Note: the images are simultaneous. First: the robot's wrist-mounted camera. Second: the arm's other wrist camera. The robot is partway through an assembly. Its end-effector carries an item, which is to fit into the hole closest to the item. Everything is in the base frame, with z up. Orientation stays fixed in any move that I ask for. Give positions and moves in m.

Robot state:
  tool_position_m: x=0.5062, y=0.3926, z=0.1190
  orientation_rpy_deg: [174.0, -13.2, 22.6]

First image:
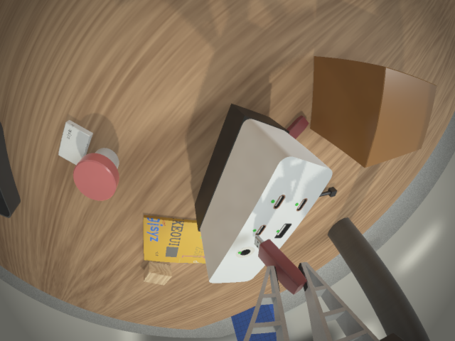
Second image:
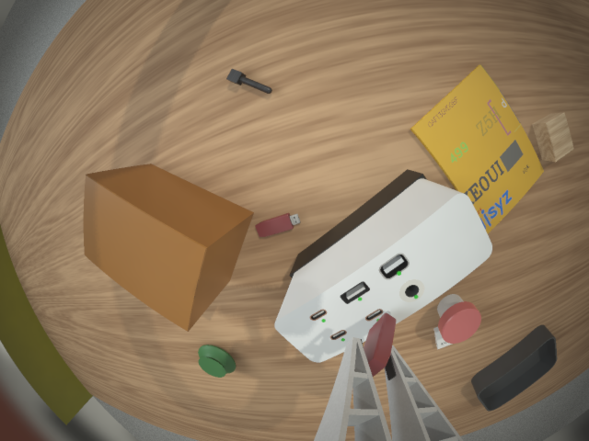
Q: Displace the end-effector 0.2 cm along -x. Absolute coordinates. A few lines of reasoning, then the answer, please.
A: Now at x=0.5062, y=0.3926, z=0.1190
Move by x=-0.0020, y=0.0000, z=0.0000
x: 0.5062 - 0.0020 = 0.5042
y: 0.3926 + 0.0000 = 0.3926
z: 0.1190 + 0.0000 = 0.1190
Final answer: x=0.5042, y=0.3926, z=0.1190
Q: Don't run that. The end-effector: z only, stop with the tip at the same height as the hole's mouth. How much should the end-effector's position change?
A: x=0.0000, y=0.0000, z=-0.0031
